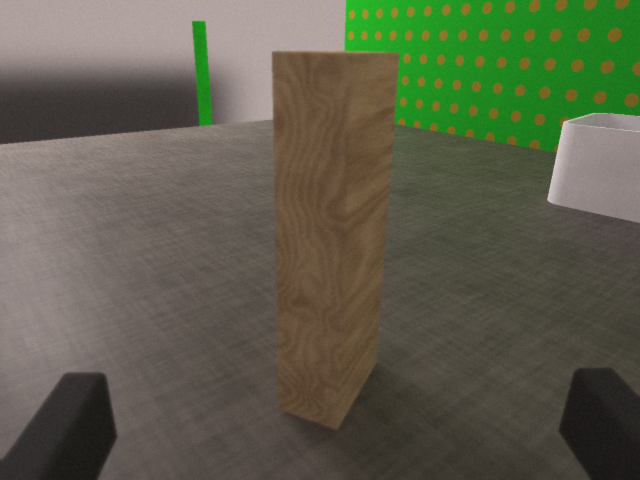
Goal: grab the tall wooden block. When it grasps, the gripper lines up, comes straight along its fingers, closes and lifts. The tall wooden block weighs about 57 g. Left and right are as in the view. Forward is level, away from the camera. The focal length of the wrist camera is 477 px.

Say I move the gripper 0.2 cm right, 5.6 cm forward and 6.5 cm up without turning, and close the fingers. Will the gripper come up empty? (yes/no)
no

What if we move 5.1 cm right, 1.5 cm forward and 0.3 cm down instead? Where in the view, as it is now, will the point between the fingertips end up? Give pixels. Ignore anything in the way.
(535, 376)

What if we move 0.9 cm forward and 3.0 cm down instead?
(337, 468)

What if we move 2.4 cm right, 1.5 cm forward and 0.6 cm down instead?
(430, 382)
